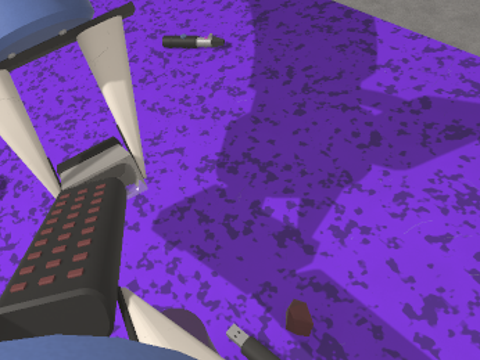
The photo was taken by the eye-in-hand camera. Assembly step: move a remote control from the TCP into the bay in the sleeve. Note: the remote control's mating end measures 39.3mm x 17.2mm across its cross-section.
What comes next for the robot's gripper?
Swing the remote control's tail end 11 deg right and 5 deg up in the image, pivoting on its tip. Twist it 9 deg counterclockwise, as seen from its tail end. Shift the remote control 8.6 mm right and 2.6 mm up in the image. Then push it straight in.
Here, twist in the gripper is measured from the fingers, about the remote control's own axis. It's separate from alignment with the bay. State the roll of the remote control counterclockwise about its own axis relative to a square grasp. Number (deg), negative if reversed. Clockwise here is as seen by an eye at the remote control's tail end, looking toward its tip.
17
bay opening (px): [105, 189]
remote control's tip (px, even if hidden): [91, 197]
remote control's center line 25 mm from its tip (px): [86, 213]
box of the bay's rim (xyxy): [71, 164, 138, 214]
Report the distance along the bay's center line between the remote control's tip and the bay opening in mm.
Can't tell exactly when looking along the axis: about 0 to 12 mm. A look from the side would settle it.
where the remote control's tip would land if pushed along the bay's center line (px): [90, 194]
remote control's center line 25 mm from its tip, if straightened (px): [95, 209]
